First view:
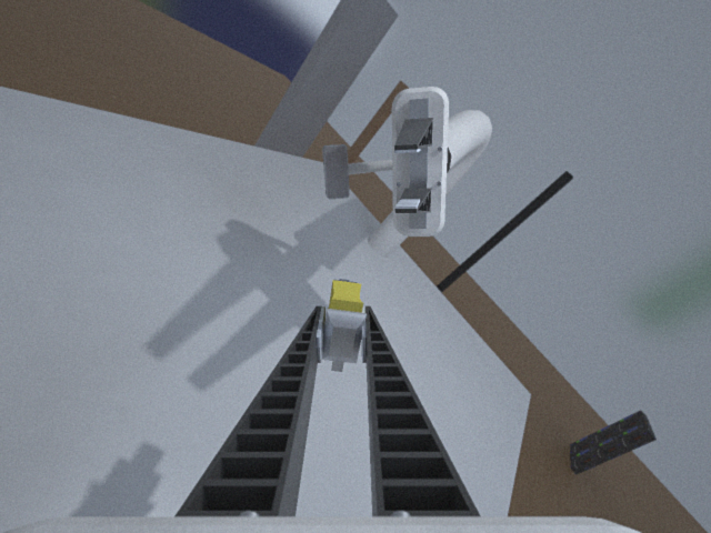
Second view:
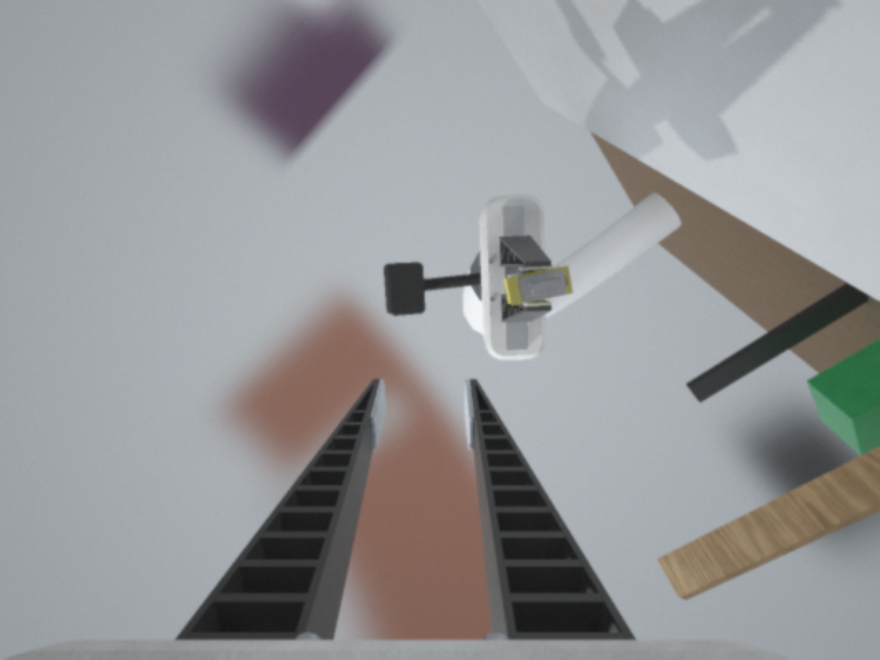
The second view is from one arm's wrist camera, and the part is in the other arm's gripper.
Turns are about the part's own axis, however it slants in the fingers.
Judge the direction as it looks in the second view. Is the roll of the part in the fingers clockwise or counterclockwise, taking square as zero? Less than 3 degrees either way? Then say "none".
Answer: counterclockwise
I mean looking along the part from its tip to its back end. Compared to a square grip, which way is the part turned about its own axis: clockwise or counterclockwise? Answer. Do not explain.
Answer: counterclockwise
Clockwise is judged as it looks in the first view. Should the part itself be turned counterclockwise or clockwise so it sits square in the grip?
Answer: counterclockwise
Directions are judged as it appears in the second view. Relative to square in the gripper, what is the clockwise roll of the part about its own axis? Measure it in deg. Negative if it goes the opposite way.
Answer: -9
